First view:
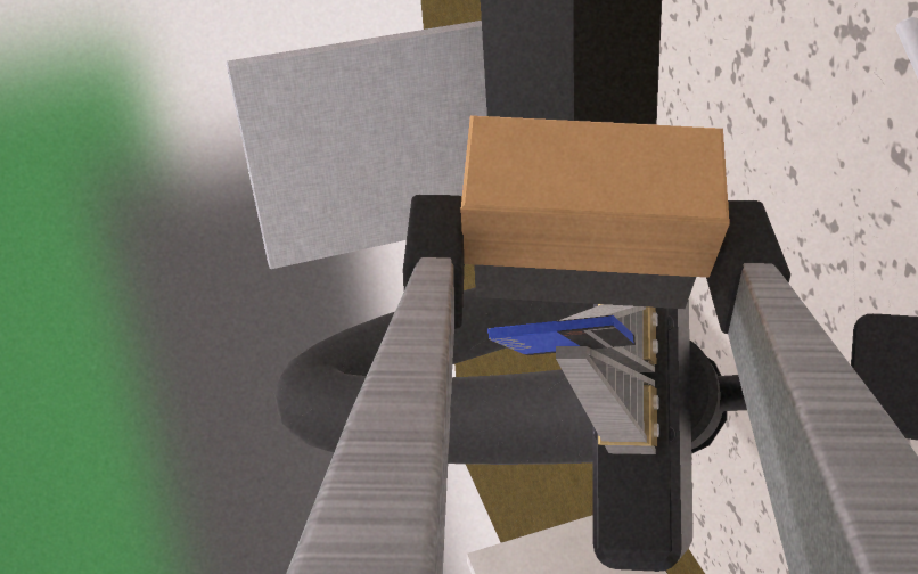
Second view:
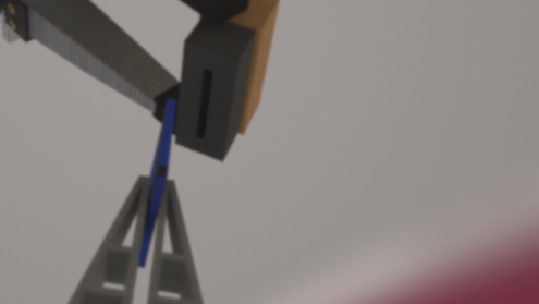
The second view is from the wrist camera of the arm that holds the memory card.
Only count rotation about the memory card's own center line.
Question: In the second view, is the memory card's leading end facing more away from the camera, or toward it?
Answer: away
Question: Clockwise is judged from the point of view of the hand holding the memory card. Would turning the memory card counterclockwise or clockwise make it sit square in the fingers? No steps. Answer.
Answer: counterclockwise
